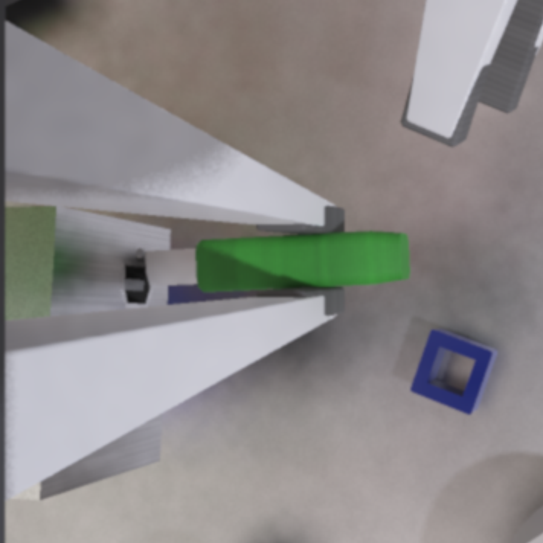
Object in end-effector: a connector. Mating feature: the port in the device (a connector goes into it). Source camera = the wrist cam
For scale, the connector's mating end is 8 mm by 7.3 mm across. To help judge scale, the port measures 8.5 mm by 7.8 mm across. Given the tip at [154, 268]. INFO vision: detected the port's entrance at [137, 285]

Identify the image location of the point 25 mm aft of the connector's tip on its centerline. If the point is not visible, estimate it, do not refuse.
[268, 262]
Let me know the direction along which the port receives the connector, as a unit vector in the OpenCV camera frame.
[-0.98, 0.00, 0.21]
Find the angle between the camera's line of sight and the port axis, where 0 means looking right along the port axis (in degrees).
54
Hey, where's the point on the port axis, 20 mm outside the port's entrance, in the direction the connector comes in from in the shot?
[224, 285]
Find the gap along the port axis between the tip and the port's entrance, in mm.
1.9
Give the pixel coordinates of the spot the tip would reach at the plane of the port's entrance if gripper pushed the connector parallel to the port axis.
[147, 268]
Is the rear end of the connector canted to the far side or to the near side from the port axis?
far side
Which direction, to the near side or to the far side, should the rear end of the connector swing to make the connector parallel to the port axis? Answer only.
near side
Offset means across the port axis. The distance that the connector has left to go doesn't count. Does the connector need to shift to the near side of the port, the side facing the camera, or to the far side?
near
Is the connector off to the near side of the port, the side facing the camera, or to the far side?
far
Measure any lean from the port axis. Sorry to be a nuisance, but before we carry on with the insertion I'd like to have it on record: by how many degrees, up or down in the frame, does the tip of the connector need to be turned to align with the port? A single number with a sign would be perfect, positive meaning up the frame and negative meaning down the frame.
+3°
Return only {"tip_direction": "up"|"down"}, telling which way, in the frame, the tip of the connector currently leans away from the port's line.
{"tip_direction": "down"}
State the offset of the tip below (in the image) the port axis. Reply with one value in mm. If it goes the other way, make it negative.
-3.5
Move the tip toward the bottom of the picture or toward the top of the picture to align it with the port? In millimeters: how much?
3.5 mm down
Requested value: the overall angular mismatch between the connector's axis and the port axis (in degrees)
7
